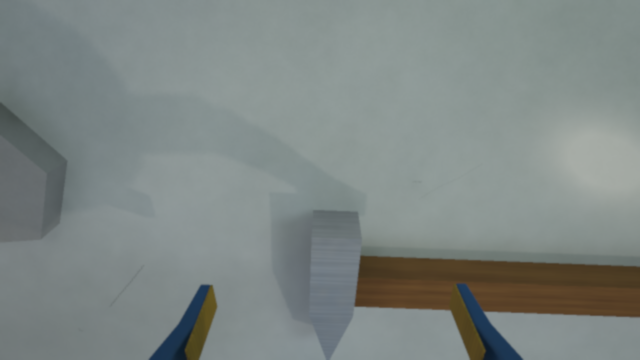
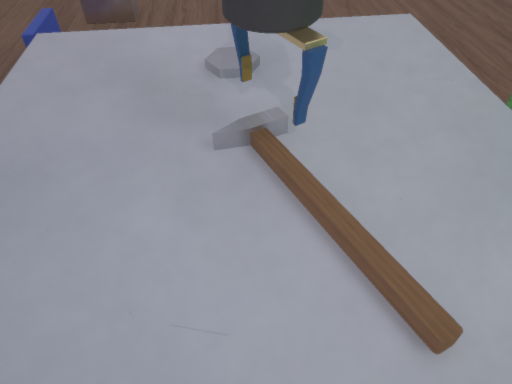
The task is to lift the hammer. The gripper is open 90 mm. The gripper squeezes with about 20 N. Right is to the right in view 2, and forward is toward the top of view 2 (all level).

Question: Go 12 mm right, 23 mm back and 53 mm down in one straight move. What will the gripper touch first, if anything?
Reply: The table
